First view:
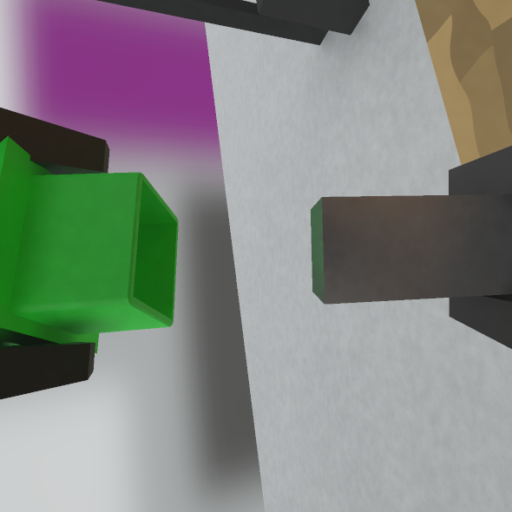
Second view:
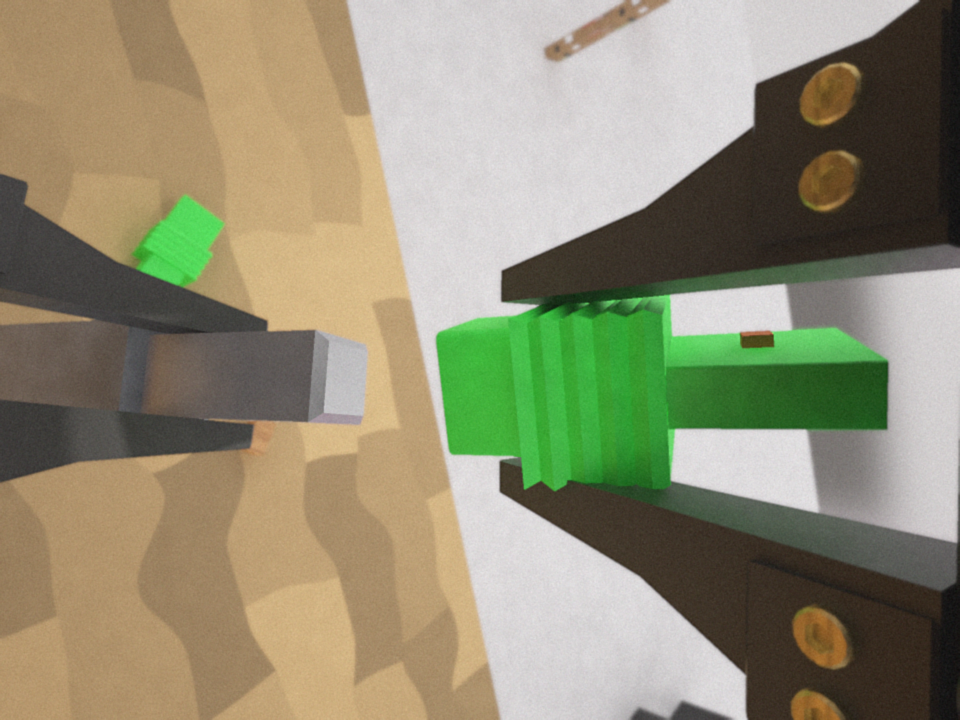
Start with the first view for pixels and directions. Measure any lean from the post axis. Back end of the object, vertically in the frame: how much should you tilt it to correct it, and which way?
2°, up
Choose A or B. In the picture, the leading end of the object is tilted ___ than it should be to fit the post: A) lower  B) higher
B
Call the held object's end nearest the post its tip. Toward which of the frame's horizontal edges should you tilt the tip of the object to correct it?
Toward the bottom edge
